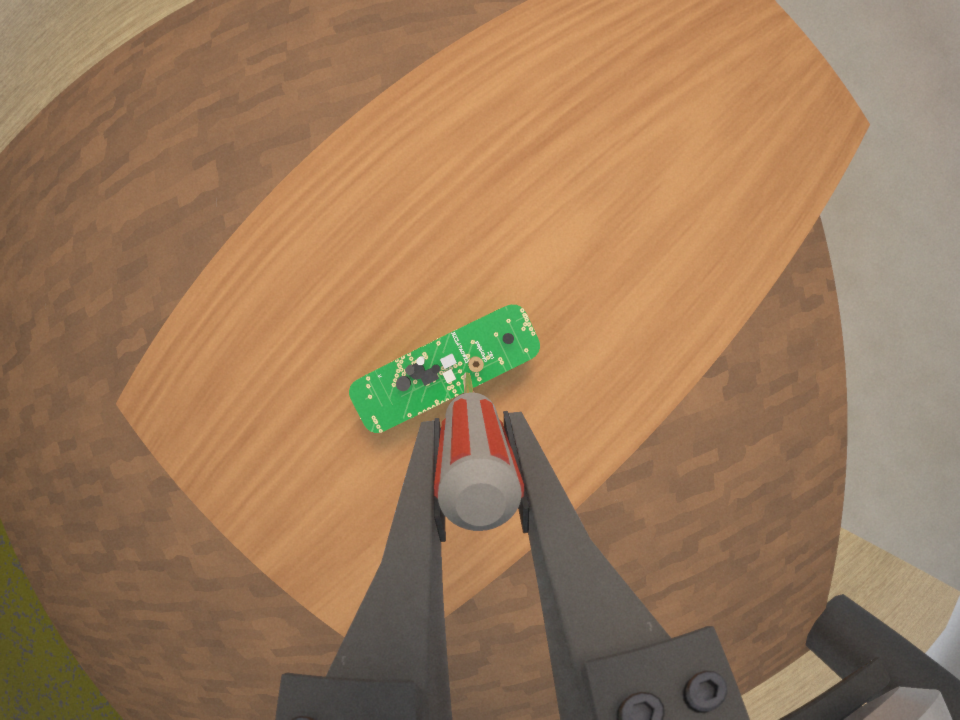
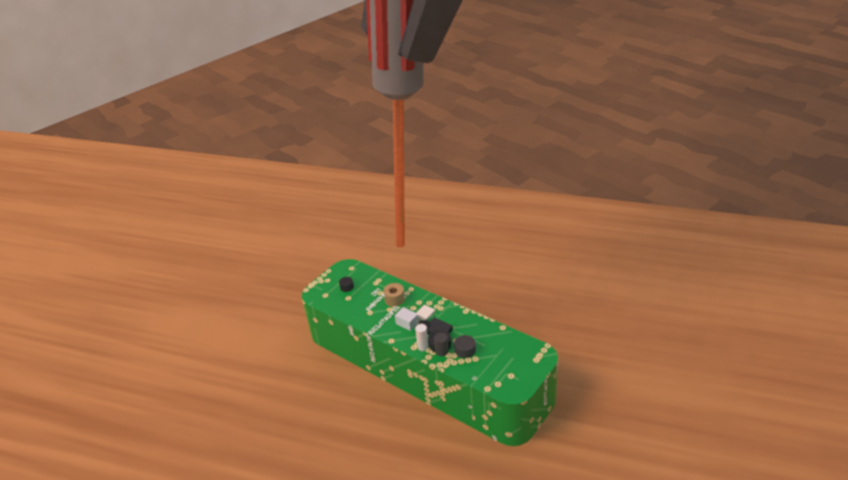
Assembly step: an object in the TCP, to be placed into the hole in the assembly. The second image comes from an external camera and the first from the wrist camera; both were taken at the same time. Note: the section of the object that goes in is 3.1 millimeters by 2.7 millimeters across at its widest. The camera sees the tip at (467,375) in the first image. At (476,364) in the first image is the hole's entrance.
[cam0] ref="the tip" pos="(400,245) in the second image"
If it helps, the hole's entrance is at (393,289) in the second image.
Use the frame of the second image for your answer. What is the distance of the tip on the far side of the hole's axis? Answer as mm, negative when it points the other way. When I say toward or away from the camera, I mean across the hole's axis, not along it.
-4
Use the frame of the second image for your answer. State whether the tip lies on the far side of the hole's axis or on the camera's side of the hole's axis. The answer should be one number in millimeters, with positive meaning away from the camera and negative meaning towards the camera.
-4
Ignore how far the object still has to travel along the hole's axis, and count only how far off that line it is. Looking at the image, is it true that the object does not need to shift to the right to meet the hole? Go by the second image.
Yes
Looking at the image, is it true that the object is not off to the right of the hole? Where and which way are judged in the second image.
No
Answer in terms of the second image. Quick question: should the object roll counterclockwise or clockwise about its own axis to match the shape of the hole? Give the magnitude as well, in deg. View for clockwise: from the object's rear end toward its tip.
Can't tell exactly from this view: probably between 1.0 degrees counterclockwise and 36.0 degrees counterclockwise. A closer look or another angle would help.
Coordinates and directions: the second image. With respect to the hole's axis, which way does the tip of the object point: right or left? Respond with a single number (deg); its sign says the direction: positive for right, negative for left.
-5.3
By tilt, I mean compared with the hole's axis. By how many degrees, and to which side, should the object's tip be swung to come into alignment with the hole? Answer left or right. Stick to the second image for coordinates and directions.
5.3 degrees, right
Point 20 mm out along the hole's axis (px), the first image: (479,368)
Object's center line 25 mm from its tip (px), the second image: (399,180)
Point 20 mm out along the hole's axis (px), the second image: (386,245)
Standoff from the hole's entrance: 22 mm
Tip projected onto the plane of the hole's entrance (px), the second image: (406,295)
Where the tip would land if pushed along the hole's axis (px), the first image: (464,370)
